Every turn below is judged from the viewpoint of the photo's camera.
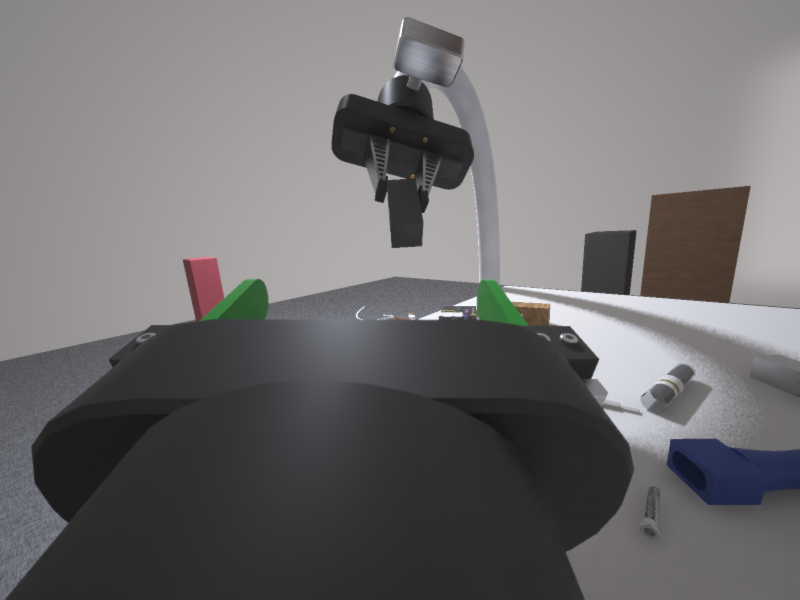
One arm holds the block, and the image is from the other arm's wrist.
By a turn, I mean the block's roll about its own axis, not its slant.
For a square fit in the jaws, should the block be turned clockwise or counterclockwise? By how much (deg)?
17 deg clockwise
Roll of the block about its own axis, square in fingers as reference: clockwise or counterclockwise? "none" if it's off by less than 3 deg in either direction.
Counterclockwise
